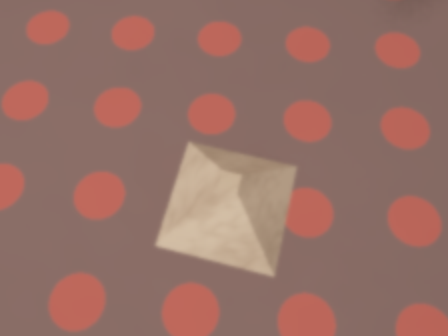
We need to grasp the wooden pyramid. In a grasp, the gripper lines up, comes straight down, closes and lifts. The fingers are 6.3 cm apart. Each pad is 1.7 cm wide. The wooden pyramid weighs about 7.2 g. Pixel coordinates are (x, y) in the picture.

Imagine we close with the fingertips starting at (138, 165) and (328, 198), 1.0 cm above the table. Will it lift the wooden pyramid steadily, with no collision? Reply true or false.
false
